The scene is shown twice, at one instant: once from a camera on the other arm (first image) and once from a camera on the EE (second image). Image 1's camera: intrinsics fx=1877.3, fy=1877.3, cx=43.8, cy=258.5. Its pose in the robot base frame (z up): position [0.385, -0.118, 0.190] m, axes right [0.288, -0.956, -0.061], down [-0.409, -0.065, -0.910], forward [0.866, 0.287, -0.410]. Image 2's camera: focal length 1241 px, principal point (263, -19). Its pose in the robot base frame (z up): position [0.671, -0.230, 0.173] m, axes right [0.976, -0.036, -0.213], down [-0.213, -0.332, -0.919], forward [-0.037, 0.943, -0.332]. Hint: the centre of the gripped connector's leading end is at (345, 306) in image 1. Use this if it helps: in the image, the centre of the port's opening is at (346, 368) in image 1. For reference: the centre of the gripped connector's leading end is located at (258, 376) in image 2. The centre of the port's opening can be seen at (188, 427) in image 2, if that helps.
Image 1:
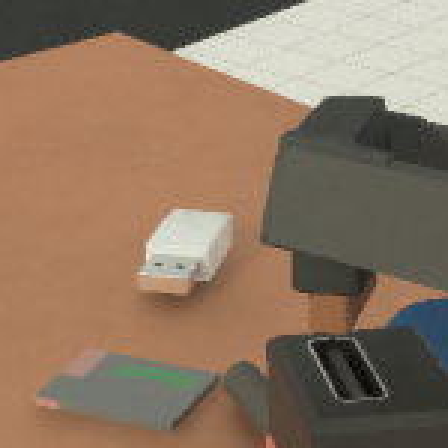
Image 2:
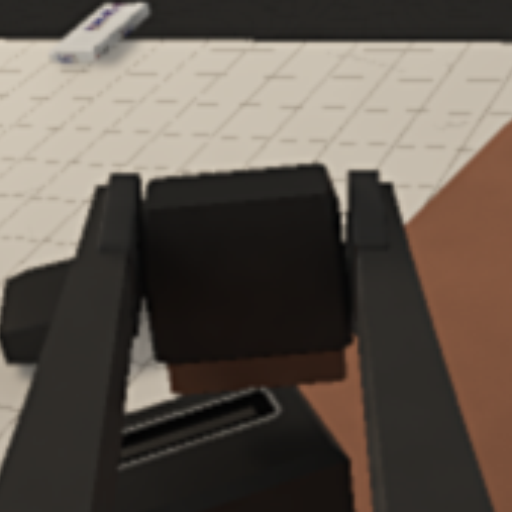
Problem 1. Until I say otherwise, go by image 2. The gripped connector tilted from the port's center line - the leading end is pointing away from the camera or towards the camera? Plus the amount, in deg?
0°
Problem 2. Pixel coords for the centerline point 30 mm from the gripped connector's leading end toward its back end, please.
(236, 191)
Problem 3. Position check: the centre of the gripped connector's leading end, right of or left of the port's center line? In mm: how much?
right, 11.2 mm
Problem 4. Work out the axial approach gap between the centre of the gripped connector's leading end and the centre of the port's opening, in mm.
6.2 mm
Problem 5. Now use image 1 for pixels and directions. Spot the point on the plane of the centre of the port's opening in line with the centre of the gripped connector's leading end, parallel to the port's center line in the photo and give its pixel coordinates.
(345, 343)
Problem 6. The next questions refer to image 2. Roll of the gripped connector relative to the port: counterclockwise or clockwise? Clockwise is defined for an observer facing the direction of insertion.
clockwise
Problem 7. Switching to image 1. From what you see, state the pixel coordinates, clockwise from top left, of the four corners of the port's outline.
(308, 341), (351, 338), (387, 397), (339, 401)
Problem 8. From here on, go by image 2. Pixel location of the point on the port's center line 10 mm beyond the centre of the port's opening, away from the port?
(180, 368)
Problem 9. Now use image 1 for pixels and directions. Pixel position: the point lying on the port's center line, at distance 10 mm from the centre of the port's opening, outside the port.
(344, 306)
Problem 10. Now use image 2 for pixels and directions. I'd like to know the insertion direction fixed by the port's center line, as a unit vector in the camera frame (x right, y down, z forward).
[0.10, 0.95, 0.29]
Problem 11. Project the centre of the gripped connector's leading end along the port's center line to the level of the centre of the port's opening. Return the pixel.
(263, 412)
